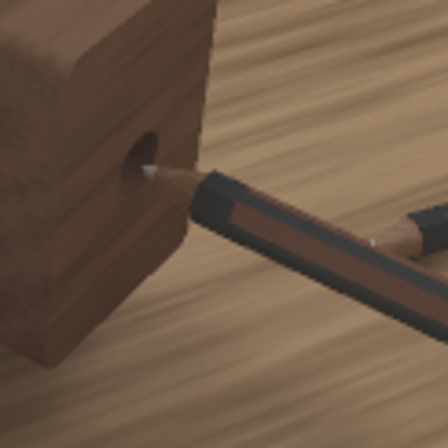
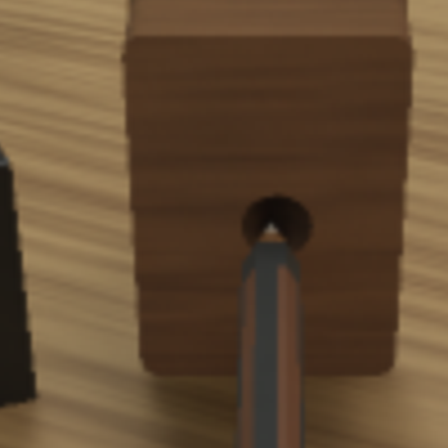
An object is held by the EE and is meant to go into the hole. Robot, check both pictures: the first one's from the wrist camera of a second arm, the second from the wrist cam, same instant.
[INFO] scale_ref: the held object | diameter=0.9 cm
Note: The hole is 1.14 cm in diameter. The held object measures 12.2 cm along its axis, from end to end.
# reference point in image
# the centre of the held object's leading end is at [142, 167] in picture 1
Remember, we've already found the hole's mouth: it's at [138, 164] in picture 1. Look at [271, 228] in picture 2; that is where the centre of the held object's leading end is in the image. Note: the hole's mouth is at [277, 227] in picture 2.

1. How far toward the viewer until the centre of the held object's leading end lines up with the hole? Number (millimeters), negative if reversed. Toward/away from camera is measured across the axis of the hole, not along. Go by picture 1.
-1.1
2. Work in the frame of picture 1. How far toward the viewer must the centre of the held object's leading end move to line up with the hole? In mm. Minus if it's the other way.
-1.1
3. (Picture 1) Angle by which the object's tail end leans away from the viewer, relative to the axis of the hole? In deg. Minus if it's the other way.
-0.2
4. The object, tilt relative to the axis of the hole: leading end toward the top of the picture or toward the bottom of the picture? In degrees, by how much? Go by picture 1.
0.1° up
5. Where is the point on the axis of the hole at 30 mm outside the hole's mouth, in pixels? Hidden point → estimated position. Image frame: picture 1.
[304, 242]
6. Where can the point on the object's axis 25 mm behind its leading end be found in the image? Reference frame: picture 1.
[280, 232]
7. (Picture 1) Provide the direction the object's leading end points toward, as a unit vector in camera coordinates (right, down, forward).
[-0.81, -0.36, 0.45]
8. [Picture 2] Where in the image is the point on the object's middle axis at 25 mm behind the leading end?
[270, 314]
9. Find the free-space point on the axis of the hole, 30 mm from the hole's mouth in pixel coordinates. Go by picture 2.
[277, 331]
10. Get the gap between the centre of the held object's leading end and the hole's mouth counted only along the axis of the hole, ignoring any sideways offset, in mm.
1.4
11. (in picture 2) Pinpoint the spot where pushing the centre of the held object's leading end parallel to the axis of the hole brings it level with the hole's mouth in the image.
[271, 223]
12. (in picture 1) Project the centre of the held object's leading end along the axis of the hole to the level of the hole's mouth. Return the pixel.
[135, 164]
